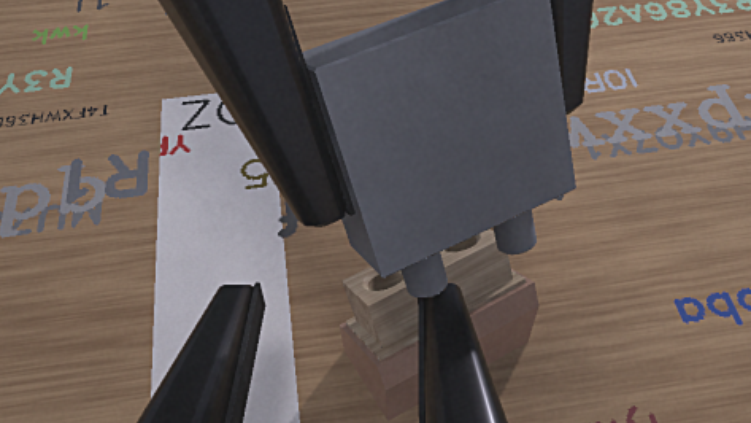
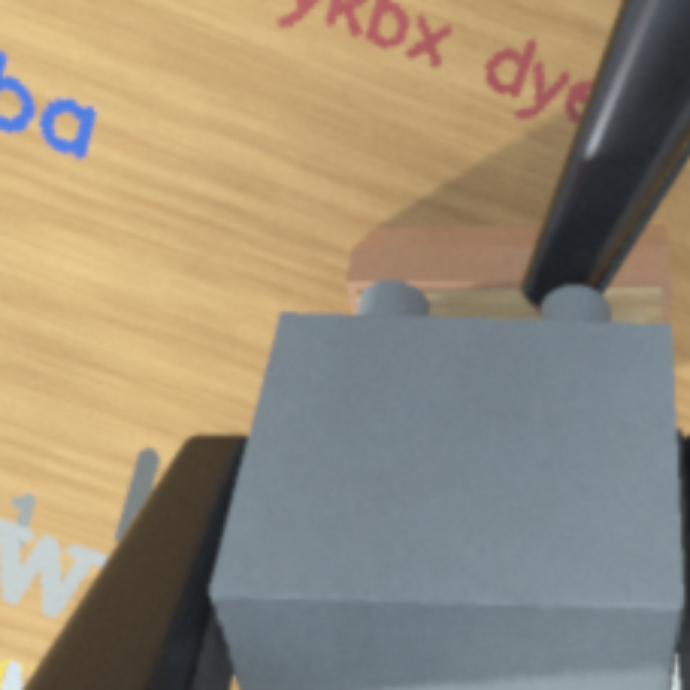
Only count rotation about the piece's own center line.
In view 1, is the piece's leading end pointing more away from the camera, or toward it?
away

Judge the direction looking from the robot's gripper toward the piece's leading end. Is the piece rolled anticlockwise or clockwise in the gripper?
clockwise

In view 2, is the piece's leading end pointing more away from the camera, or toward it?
away
